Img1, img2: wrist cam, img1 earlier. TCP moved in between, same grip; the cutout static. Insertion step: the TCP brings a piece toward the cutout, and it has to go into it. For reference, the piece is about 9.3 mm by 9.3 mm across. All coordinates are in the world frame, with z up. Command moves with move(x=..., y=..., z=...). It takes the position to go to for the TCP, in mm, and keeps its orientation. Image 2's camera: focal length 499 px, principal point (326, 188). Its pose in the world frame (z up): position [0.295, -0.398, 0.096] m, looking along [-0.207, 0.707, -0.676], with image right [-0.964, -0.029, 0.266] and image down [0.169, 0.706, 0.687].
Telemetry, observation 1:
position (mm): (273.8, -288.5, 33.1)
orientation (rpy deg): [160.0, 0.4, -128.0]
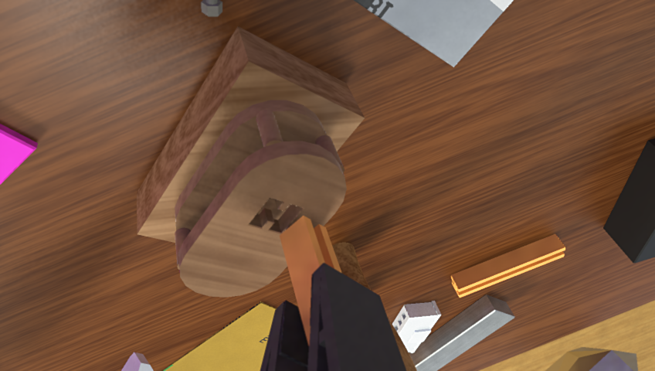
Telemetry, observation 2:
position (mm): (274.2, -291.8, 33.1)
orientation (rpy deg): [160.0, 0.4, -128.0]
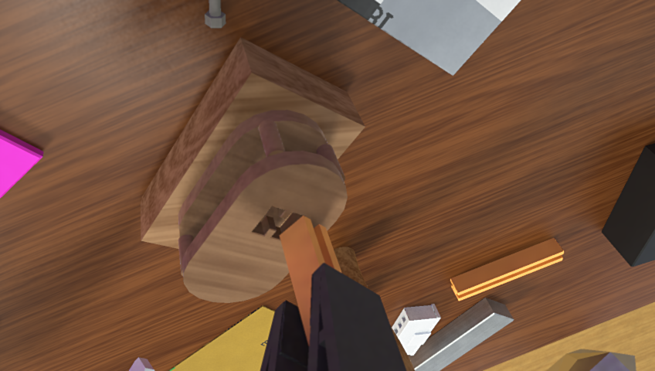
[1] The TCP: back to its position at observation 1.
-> move(x=273.8, y=-288.5, z=33.1)
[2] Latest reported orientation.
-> [160.0, 0.4, -128.0]
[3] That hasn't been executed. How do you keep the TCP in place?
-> move(x=274.2, y=-291.8, z=33.1)
